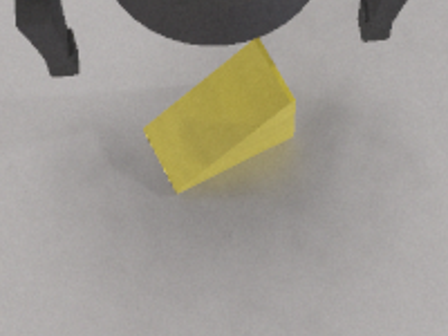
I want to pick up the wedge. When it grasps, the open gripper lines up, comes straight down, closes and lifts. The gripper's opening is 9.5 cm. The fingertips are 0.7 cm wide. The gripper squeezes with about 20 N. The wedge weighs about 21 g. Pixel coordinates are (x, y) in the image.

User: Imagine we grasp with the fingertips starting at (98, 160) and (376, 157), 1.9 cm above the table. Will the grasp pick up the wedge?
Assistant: No.
